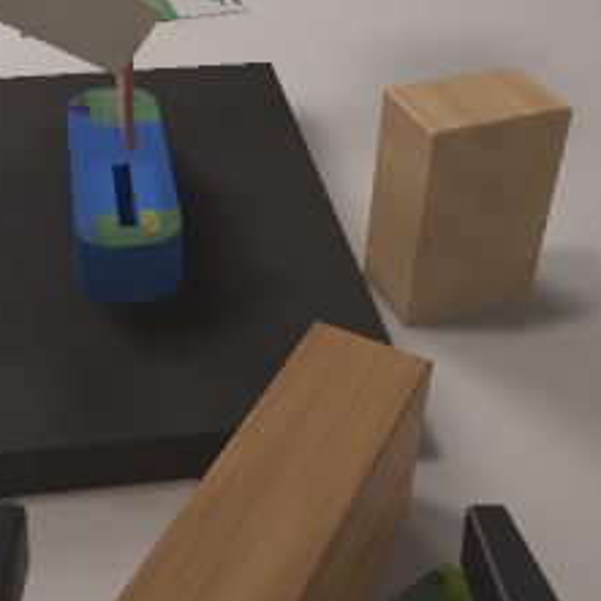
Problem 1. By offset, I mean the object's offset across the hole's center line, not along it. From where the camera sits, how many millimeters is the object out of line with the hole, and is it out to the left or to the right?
1 mm, to the right

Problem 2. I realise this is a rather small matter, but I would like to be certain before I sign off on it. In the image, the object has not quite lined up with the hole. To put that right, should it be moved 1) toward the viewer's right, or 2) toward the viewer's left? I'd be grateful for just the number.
2
